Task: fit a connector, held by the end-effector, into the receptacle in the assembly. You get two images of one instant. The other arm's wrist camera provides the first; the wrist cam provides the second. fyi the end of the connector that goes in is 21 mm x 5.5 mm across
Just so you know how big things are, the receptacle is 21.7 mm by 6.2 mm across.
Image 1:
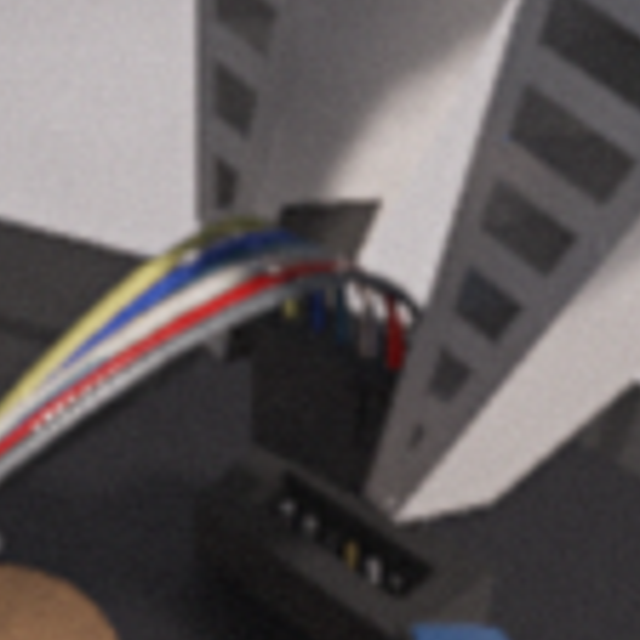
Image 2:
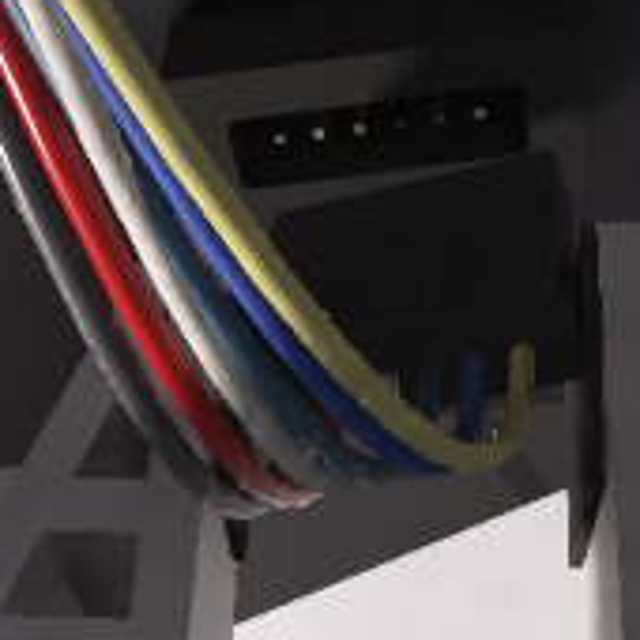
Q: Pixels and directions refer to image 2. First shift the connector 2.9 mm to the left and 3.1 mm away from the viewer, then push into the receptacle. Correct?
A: No. That move goes the wrong way. Swing the connector's rear end 4° to the right and 2° away from the viewer, pivoting on its leading end. Turn it 9° clockwise, as seen from its rear end. Shift the connector 2.9 mm to the left and 3.1 mm toward the viewer. Then push it straight in.
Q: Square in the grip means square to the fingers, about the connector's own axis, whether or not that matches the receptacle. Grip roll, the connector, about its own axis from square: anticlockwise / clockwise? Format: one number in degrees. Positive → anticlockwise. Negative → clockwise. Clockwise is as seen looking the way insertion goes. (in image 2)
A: +18
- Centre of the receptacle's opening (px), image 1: [340, 532]
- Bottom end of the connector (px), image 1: [346, 470]
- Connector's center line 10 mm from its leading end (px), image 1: [351, 406]
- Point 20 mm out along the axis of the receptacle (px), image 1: [348, 392]
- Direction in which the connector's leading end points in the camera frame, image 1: [0.02, 0.66, 0.75]
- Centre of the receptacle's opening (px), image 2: [379, 137]
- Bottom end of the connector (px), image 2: [422, 210]
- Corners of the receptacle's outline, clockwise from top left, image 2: [224, 121], [523, 82], [531, 153], [242, 190]
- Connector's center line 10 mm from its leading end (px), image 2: [415, 292]
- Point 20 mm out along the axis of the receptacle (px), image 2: [381, 310]
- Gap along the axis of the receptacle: 4.9 mm
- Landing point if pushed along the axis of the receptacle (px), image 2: [420, 171]
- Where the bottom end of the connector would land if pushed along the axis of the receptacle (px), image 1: [344, 503]
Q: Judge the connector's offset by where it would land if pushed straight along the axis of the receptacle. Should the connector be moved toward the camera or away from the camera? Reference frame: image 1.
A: toward the camera
